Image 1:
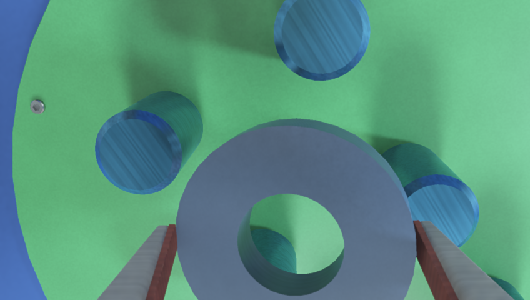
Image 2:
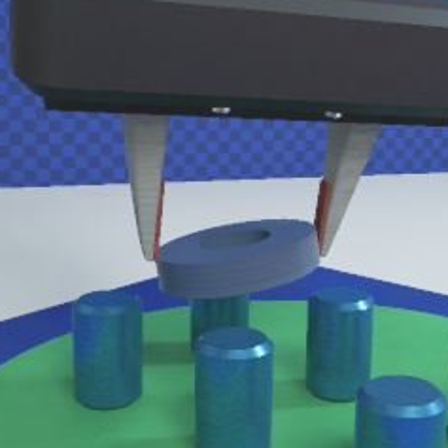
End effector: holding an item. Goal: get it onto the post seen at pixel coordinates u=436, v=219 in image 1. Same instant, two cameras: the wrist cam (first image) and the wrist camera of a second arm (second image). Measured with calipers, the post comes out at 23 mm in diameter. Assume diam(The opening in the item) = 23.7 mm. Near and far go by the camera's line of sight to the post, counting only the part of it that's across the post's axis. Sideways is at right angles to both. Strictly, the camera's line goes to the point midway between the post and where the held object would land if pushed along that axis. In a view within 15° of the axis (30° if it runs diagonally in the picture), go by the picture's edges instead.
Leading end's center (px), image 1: (297, 227)
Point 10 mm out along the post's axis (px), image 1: (448, 236)
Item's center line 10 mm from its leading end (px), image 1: (290, 243)
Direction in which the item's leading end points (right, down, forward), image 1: [0.22, -0.20, 0.96]
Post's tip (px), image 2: (341, 294)
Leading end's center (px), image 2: (240, 272)
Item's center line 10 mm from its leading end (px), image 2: (235, 243)
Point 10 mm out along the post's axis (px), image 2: (342, 266)
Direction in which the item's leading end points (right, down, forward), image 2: [0.15, 0.97, 0.17]
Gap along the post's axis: 10.0 mm
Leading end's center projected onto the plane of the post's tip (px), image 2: (240, 301)
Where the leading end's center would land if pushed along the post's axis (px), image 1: (297, 211)
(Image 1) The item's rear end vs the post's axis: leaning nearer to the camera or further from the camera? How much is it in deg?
7 degrees nearer
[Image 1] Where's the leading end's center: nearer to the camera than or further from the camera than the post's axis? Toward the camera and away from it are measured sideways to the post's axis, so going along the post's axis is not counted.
Nearer
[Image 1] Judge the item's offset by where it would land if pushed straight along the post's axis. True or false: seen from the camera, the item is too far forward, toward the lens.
True
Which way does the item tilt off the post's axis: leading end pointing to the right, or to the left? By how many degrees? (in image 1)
7 degrees right
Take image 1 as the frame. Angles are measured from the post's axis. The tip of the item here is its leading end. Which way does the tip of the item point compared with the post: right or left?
Right
